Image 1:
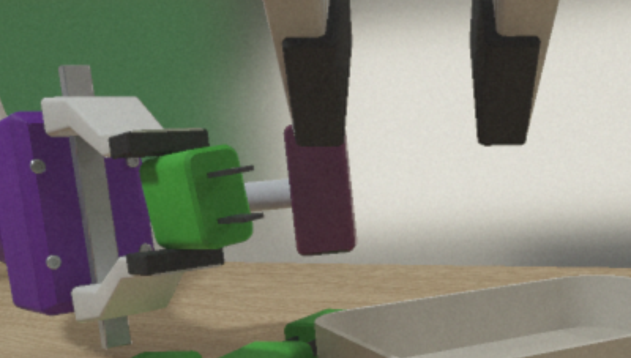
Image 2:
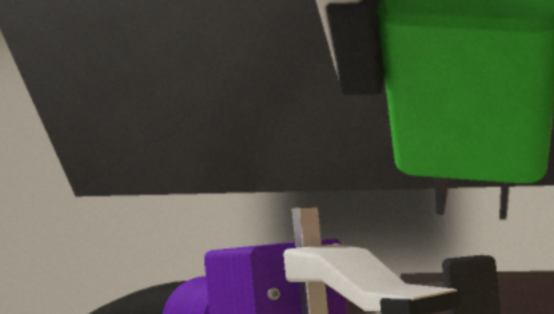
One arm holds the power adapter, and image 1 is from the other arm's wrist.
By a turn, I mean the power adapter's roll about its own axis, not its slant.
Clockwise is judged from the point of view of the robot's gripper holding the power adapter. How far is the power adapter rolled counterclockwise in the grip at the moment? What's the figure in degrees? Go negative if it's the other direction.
-6
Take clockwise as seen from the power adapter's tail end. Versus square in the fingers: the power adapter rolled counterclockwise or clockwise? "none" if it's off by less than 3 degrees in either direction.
clockwise
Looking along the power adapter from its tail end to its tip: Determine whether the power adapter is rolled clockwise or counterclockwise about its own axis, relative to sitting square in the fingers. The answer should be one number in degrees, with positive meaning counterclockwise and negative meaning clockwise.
-6
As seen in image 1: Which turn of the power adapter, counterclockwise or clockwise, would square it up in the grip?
clockwise
